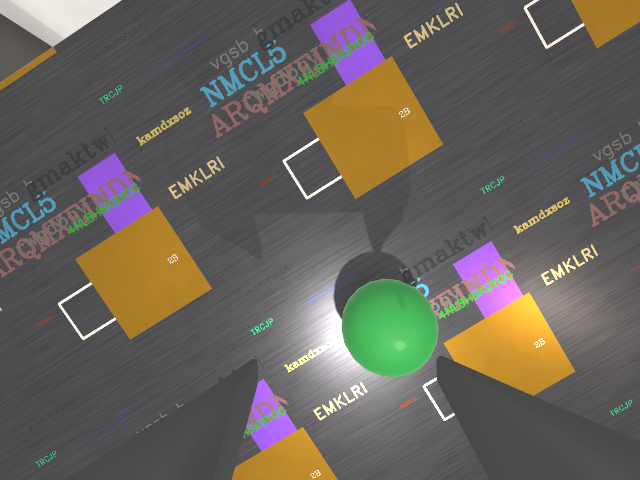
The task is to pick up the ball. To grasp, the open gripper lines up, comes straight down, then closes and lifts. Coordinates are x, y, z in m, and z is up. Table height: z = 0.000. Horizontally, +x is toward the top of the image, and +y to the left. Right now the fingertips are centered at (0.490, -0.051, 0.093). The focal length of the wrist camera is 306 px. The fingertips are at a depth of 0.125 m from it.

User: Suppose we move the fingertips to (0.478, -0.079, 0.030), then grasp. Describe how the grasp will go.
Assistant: It's held firmly, and lifts cleanly.

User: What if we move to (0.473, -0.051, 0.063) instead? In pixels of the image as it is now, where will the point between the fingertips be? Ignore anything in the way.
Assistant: (341, 372)

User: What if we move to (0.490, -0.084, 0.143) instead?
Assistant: (499, 472)

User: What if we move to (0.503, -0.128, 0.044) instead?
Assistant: (475, 304)

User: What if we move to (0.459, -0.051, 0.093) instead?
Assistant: (346, 442)

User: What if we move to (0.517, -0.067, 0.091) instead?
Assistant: (386, 302)

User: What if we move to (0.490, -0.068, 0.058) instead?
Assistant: (372, 336)

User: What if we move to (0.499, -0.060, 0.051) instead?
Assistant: (356, 314)
